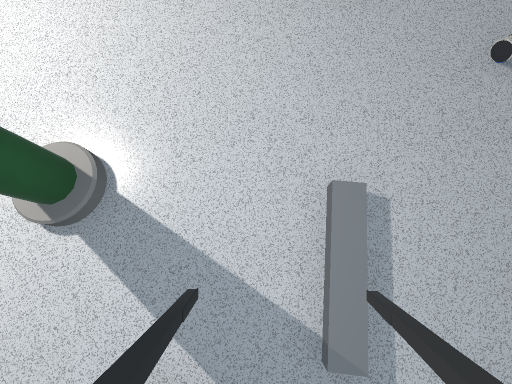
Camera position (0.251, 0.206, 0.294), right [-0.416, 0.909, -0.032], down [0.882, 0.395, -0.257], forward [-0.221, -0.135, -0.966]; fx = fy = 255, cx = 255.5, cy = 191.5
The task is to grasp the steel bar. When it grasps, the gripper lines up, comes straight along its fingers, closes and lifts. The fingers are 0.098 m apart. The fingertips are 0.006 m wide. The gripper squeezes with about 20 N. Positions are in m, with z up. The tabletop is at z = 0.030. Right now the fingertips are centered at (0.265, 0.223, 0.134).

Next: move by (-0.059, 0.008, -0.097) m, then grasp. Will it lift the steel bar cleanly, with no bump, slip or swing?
No.

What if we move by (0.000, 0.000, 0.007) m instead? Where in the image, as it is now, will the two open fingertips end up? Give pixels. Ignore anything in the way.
(195, 293) and (371, 295)

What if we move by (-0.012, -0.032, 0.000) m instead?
(161, 250) and (321, 251)

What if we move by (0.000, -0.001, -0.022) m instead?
(204, 288) and (351, 289)

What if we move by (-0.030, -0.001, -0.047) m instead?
(229, 248) and (354, 249)
